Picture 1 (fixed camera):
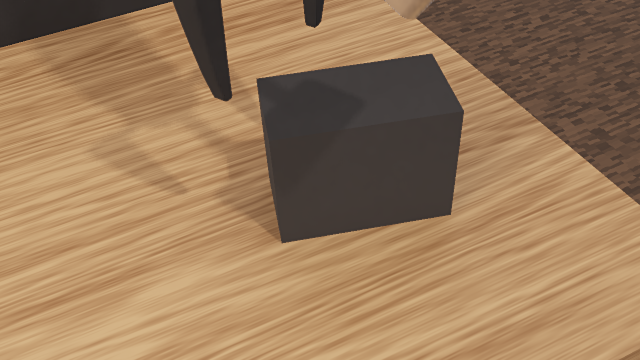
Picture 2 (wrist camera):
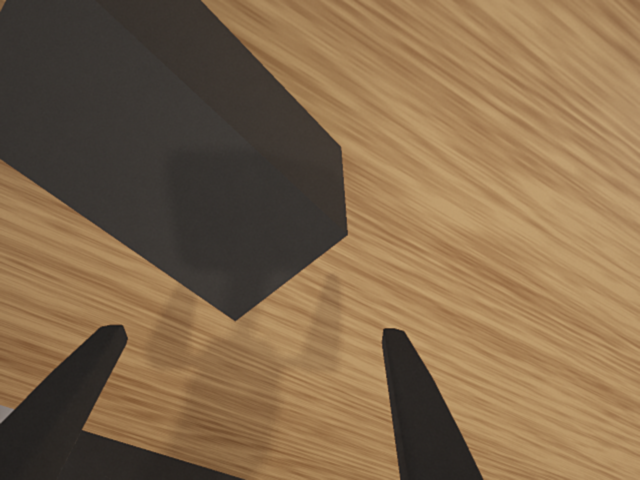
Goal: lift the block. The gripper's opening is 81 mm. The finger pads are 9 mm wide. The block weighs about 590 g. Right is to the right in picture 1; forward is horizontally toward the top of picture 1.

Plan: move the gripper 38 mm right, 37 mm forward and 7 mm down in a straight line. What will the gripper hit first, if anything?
Nothing
